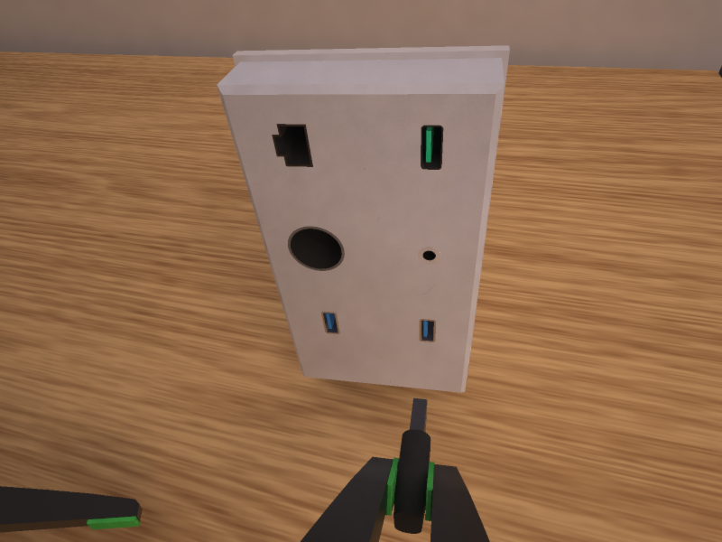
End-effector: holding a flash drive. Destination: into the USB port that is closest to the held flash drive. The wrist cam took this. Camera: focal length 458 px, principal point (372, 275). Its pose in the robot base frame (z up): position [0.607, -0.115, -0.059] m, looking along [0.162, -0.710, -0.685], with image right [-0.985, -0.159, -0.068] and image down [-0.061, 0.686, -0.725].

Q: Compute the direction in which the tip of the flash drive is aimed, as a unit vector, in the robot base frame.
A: [-0.01, -1.00, -0.04]
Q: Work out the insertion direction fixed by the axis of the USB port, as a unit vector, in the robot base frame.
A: [0.00, -1.00, 0.00]
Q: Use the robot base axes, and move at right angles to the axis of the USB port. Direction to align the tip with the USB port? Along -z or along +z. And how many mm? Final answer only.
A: -z, 6 mm
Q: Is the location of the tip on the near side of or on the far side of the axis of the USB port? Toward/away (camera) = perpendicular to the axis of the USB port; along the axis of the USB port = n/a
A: near side
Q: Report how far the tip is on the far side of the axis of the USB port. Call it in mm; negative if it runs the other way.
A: -6
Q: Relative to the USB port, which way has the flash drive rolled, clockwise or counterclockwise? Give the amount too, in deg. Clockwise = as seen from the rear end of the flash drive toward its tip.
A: 0°
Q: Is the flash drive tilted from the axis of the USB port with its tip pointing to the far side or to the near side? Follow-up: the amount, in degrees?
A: far side, 2°
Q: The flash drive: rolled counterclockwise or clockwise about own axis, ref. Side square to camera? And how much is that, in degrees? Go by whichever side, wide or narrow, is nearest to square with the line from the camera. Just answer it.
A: counterclockwise, 3°
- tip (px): (420, 408)
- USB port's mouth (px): (427, 330)
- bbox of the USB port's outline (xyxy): [421, 320, 434, 341]
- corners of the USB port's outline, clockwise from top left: (421, 320), (434, 321), (433, 341), (421, 340)
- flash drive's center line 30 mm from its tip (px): (410, 501)
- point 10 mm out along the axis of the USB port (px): (425, 350)
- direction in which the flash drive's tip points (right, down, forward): [0.17, -0.66, 0.73]
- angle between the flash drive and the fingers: 41°
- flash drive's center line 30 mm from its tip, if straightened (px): (411, 502)
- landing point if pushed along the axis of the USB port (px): (428, 320)
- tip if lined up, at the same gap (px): (419, 418)
